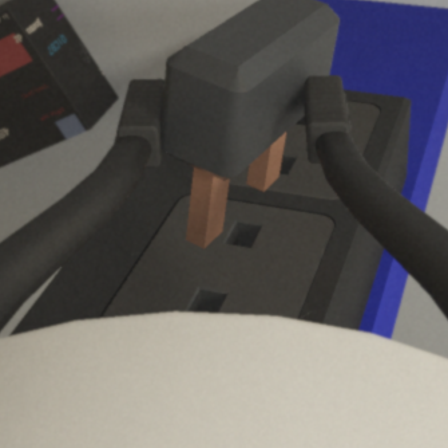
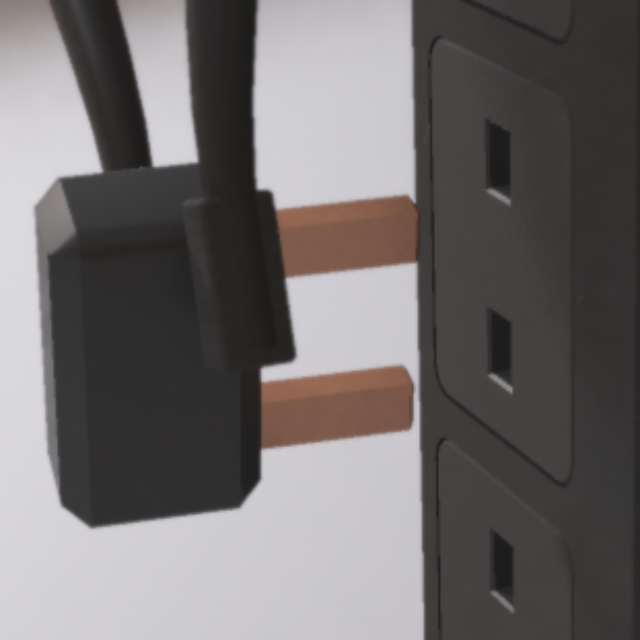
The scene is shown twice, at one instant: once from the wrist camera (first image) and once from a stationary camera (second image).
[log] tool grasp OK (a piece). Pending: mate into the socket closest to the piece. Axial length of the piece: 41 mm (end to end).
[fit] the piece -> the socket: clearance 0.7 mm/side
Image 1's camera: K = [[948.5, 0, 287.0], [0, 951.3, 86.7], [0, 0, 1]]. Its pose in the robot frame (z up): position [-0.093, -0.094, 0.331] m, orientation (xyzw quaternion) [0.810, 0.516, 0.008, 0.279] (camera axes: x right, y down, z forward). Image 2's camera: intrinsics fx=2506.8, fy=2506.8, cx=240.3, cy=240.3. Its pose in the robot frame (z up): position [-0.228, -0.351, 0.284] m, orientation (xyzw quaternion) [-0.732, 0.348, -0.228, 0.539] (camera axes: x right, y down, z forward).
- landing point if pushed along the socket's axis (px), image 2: [496, 299]
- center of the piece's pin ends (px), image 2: [413, 314]
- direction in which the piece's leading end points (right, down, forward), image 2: [0.98, -0.11, 0.18]
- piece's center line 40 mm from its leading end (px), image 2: [53, 357]
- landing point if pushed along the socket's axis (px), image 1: [236, 250]

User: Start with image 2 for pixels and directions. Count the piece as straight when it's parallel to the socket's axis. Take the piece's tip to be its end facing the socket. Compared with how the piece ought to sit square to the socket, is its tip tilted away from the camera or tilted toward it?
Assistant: Toward it

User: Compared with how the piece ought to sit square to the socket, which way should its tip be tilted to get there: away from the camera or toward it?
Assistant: Away from the camera
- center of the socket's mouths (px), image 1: [225, 266]
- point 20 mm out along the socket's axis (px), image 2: [331, 284]
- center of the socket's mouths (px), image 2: [498, 256]

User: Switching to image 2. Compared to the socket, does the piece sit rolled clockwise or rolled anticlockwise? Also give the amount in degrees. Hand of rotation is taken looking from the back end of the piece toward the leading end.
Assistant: clockwise, 12°
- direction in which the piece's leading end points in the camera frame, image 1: [-0.14, 0.85, 0.50]

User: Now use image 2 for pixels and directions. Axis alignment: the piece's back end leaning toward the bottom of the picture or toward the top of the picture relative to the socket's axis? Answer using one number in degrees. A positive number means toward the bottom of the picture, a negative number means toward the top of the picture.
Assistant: -3

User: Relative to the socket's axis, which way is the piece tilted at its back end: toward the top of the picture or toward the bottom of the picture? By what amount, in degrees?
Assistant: up, 3°

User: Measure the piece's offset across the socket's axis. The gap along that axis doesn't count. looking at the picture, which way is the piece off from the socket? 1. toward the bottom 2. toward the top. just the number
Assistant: 1

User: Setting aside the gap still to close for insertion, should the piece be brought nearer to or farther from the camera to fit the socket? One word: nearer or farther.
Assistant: nearer

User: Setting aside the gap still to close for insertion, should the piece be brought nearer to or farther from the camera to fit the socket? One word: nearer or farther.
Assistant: nearer
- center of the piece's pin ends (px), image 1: [234, 208]
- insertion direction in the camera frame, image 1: [0.01, 0.88, 0.48]
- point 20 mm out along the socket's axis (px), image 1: [221, 181]
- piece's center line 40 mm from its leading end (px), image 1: [260, 26]

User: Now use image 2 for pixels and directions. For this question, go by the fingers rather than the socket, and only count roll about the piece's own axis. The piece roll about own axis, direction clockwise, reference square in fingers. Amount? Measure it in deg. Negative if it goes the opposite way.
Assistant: 30

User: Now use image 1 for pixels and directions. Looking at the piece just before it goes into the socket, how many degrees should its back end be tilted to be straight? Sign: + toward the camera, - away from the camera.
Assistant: -3°

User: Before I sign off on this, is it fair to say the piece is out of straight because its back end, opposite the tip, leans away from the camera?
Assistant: No
